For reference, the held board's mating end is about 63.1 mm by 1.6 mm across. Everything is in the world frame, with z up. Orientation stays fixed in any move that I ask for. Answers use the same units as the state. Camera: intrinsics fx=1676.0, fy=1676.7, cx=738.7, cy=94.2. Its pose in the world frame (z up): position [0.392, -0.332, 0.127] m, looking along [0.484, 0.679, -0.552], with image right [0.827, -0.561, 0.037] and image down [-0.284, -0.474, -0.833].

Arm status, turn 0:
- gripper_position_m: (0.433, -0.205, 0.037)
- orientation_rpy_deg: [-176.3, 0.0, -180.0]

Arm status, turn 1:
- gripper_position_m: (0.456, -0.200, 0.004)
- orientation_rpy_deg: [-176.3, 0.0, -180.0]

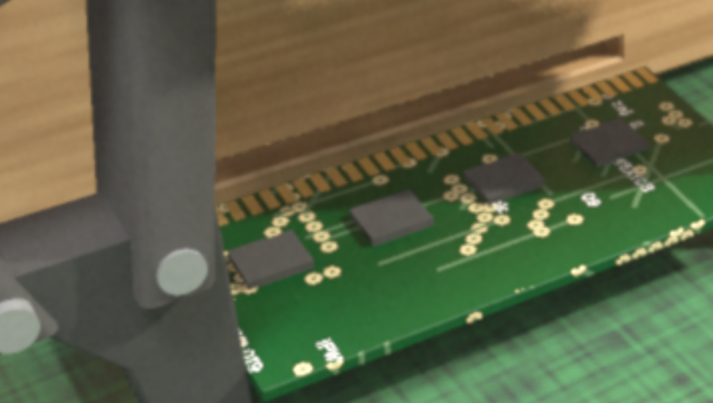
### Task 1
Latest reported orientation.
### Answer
[-176.3, 0.0, -180.0]
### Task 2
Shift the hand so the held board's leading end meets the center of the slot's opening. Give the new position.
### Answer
(0.455, -0.194, 0.004)
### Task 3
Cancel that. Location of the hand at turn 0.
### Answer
(0.433, -0.205, 0.037)
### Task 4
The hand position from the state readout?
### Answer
(0.456, -0.200, 0.004)
